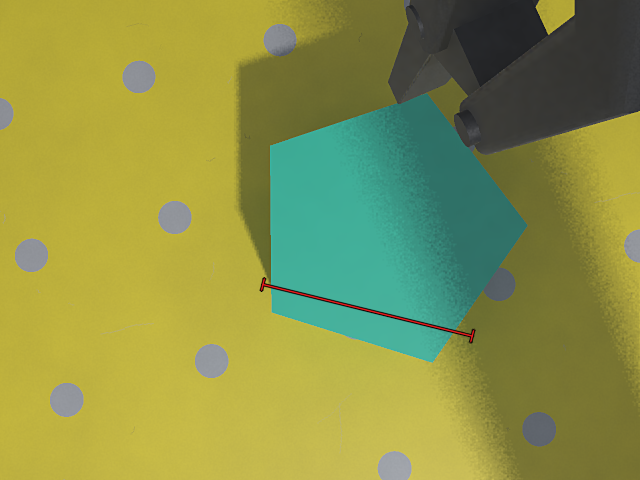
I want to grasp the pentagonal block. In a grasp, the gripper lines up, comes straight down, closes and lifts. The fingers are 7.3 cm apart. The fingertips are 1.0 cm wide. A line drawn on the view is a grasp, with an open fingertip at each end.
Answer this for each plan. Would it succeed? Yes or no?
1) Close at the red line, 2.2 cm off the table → Yes
